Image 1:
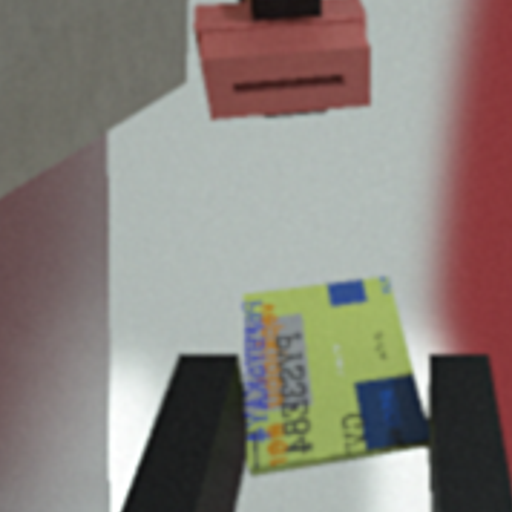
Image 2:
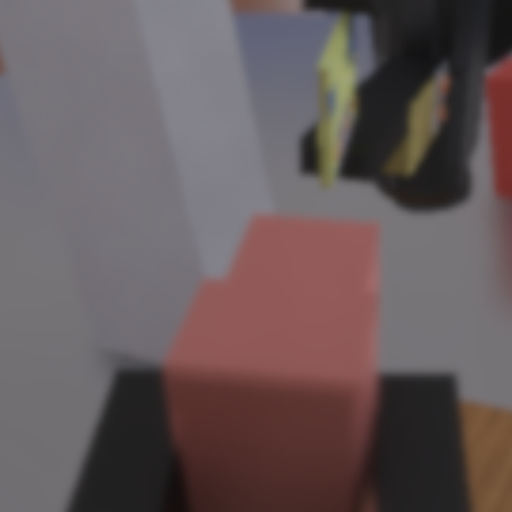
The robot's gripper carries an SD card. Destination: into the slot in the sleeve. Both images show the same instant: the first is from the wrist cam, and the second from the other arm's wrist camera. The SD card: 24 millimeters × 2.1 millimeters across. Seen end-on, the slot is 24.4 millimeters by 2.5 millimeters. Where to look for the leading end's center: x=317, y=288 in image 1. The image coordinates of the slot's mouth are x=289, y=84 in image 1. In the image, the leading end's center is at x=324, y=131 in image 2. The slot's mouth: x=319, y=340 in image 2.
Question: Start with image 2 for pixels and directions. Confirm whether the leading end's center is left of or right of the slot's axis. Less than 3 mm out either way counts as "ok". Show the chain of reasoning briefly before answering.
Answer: Leading end at x=324, y=131, slot at x=319, y=340
Gap along the axis ≈ 56.1 mm
Pushed straight in, it lands at x=250, y=335
Its miss has a component of 68.3 px left
Scale that way ≈ 8.03 px/mm
Offset = 68.3 / 8.03 = 8.5 mm
So: left
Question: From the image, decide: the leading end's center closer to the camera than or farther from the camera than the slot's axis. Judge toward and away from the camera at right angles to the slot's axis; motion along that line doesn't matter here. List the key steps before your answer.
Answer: Image 2: leading end at x=324, y=131, slot at x=319, y=340
Image 1: leading end at x=317, y=288, slot at x=289, y=84
Let g be the gap along the axis, d the offset away from image 2's camera, and s the offset to the right in image 2
s ≈ -8.5 mm
In image 2 it looks 36.2 mm out along the axis: 0.67 g - 0.74 d - 0.04 s = 36.2
In image 1 it looks -0.6 mm across the axis (right is positive): -0.97 d - 0.22 s = -0.6
Solving: g = 56.3 mm, d = 2.5 mm
So: farther
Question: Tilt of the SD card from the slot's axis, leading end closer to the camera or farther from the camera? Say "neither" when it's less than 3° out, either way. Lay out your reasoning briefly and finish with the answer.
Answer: Leading end at x=324, y=131
30 mm back along its center line: x=348, y=65
If it were straight, that would be at x=348, y=65
The difference has a component of 0.0 px farther from the camera
At about 4.44 px/mm, that's 0.0 / 4.44 = 0.0 mm
Its rear end leans asin(0.0 / 30) = 0° that way
So: neither
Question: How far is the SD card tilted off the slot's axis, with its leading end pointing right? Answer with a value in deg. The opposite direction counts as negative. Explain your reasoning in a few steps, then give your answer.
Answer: Leading end at x=324, y=131
30 mm back along its center line: x=348, y=65
If it were straight, that would be at x=348, y=65
The difference has a component of 0.0 px right
At about 4.84 px/mm, that's 0.0 / 4.84 = 0.0 mm
Its rear end leans asin(0.0 / 30) = 0° that way
So: 0
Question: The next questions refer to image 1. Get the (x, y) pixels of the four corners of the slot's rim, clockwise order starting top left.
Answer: x=232, y=83, x=344, y=74, x=344, y=84, x=234, y=93
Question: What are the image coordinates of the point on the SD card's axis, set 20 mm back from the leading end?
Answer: x=331, y=384
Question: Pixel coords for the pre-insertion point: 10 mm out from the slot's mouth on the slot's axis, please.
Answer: x=292, y=106
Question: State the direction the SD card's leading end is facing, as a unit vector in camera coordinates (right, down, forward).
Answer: [-0.18, -0.64, 0.75]
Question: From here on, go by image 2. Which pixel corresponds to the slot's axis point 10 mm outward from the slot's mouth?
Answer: x=332, y=291
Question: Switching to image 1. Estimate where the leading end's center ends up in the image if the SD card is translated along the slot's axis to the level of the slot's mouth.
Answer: x=292, y=119
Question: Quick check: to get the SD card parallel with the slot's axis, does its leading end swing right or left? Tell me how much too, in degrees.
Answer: 0°
